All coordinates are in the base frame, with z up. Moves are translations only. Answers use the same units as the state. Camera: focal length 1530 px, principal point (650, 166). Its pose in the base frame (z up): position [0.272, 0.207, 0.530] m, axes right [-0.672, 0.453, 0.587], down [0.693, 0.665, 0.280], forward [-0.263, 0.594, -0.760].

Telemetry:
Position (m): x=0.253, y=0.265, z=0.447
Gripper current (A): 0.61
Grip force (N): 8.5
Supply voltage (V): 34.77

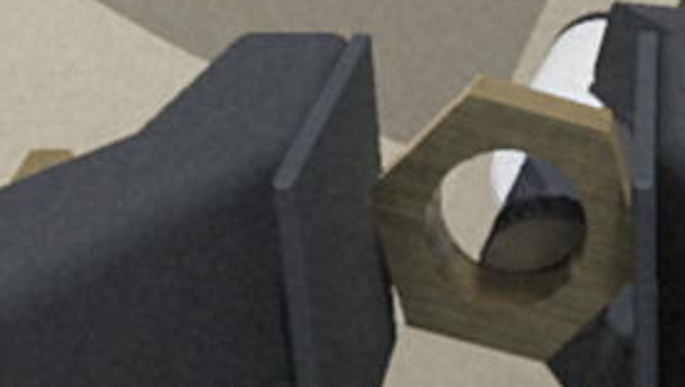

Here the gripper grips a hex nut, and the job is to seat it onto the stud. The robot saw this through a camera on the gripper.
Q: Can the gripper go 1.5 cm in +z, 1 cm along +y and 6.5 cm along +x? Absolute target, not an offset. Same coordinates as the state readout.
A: x=0.318, y=0.275, z=0.462
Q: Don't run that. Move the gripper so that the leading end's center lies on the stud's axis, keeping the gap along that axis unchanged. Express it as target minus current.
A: x=0.003, y=0.005, z=0.002
